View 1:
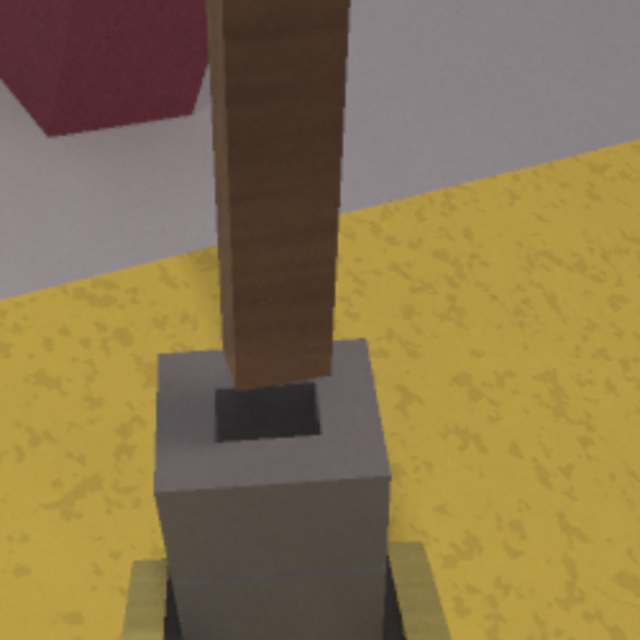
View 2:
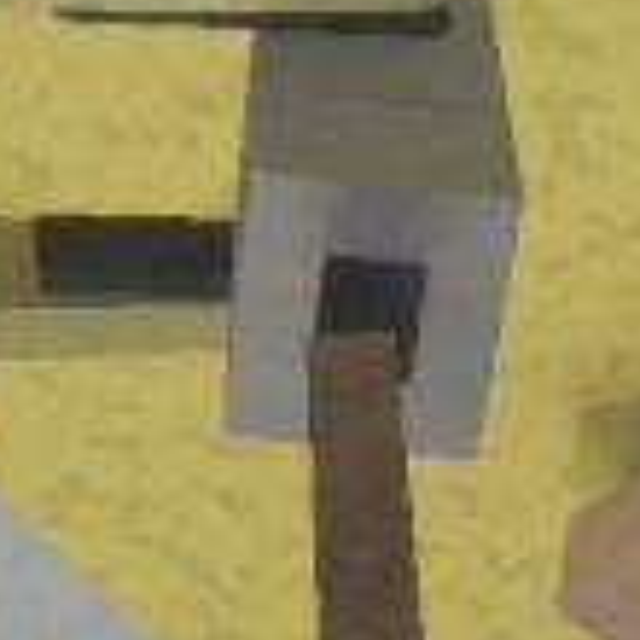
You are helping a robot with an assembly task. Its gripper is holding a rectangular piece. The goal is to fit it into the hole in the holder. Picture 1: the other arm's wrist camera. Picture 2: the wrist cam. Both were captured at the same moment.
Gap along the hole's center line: 6.4 mm
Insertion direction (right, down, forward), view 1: [0.08, 0.69, 0.72]
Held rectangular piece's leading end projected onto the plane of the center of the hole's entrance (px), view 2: (351, 334)
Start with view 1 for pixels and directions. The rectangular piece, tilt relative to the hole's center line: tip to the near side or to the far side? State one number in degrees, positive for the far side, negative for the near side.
-2
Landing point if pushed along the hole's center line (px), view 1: (279, 417)
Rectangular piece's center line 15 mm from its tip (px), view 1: (276, 208)
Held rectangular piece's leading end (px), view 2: (353, 385)
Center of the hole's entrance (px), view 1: (266, 410)
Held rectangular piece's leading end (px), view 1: (275, 363)
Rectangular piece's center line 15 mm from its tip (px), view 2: (363, 532)
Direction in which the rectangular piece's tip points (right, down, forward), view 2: [-0.02, -0.59, 0.81]
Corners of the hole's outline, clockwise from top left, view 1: (214, 388), (314, 380), (321, 433), (216, 441)
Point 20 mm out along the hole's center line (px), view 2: (375, 494)
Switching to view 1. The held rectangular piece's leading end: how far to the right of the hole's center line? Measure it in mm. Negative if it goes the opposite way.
1.1
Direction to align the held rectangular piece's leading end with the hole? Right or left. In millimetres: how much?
1.1 mm left
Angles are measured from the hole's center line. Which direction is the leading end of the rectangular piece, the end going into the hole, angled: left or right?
left
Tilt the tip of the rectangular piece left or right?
Right
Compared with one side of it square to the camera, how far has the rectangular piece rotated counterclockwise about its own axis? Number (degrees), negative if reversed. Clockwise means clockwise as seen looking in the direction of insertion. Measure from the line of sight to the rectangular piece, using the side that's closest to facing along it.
14
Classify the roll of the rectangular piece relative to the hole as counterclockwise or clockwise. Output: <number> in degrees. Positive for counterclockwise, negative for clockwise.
10
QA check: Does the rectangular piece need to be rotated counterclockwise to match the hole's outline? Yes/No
No
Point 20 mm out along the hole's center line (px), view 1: (252, 221)
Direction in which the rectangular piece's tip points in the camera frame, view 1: [0.03, 0.71, 0.70]
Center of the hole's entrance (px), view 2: (368, 321)
